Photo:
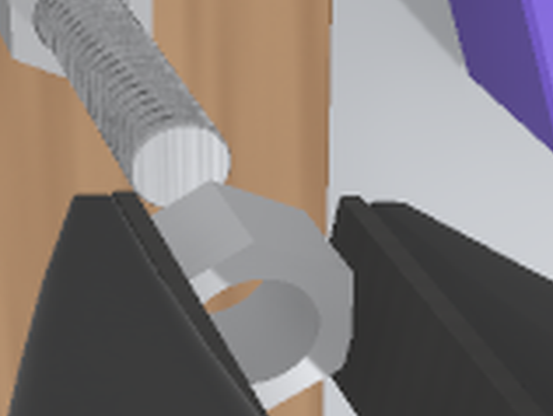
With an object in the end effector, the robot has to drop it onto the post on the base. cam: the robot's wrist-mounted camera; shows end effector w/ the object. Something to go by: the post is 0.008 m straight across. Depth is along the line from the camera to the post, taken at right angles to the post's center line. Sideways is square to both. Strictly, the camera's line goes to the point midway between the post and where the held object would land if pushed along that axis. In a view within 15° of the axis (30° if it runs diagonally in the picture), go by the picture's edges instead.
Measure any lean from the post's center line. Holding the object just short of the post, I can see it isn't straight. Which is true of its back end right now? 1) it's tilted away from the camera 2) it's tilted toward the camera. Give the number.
1
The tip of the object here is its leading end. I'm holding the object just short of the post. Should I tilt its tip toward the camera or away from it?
Away from the camera.
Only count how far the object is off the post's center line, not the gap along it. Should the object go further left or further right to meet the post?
right
